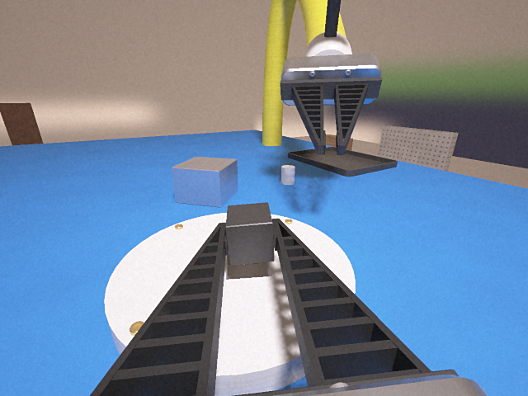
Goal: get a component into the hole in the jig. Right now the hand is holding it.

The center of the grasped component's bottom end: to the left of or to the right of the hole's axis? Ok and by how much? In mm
3 mm right

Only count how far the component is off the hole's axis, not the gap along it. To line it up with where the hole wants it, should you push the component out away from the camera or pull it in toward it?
Push out

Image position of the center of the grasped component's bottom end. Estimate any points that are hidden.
(251, 250)

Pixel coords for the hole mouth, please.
(247, 264)

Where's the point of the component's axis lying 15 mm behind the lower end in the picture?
(249, 229)

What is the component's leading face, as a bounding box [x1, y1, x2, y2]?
[231, 237, 273, 265]

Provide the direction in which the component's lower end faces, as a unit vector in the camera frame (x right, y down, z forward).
[0.05, 0.90, 0.43]

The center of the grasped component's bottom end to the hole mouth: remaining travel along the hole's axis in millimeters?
12 mm

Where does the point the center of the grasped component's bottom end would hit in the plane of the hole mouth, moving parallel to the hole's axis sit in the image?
(251, 266)
